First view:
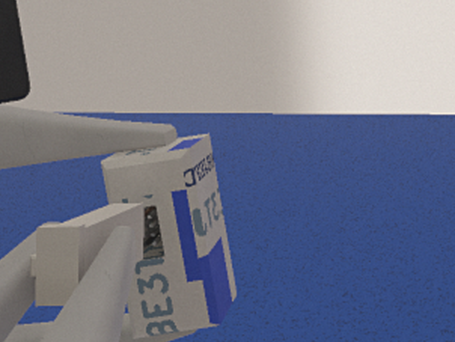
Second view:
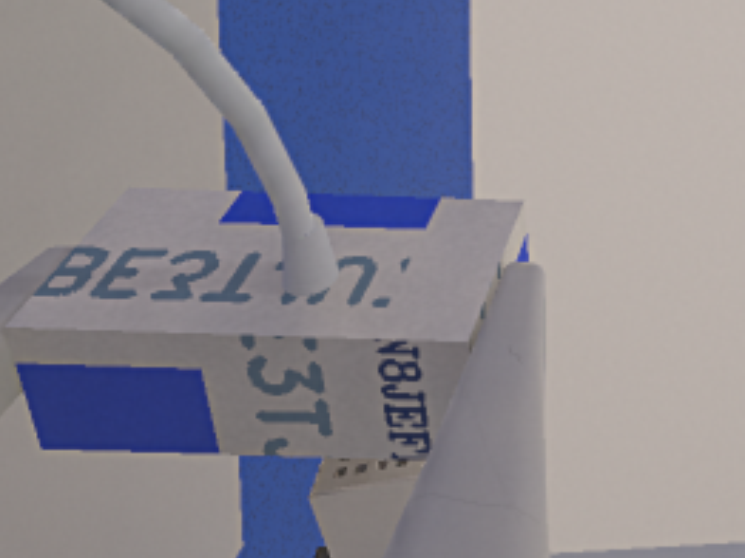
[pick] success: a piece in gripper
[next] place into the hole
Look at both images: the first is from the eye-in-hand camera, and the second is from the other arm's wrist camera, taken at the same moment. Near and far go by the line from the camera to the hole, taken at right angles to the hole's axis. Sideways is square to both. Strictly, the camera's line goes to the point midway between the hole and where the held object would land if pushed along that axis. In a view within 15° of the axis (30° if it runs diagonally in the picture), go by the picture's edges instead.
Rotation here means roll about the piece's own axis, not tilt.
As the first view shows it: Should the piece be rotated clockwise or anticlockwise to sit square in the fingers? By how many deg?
5 degrees clockwise
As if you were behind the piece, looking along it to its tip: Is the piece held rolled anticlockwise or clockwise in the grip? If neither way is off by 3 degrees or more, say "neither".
anticlockwise
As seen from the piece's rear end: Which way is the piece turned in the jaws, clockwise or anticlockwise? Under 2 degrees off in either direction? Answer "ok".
anticlockwise
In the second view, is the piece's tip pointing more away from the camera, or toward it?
toward
